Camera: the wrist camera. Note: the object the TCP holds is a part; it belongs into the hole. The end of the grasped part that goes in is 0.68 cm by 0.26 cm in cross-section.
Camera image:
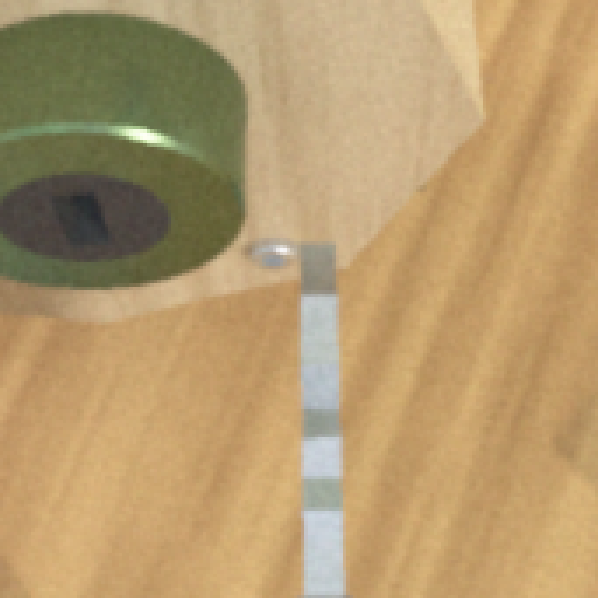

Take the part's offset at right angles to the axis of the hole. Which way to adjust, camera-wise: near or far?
Near.
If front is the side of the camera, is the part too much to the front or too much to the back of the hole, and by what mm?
Too much to the back, 3.6 mm.
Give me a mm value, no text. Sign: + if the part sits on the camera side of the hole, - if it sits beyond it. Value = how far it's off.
-3.6
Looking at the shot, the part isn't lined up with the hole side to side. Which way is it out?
Right
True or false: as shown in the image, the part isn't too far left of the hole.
True
